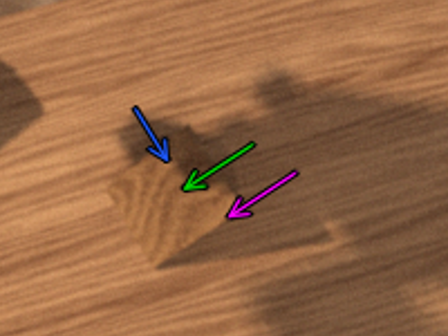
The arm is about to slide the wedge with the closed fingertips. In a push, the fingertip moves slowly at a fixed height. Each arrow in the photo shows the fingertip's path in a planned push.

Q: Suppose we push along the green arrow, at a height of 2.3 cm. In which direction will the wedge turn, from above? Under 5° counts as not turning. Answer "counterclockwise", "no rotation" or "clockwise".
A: no rotation
